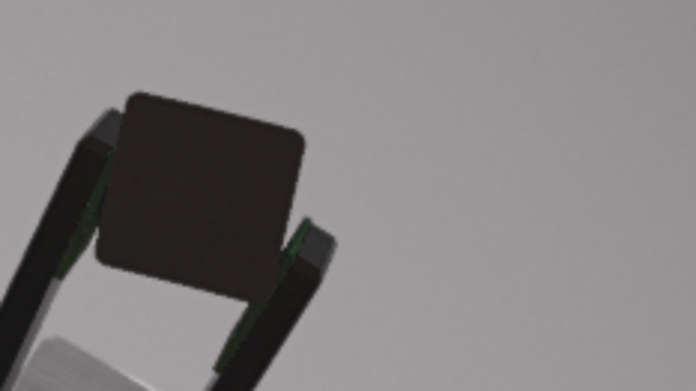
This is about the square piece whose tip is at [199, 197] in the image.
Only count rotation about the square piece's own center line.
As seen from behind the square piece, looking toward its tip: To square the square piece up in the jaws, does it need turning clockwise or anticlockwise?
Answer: anticlockwise
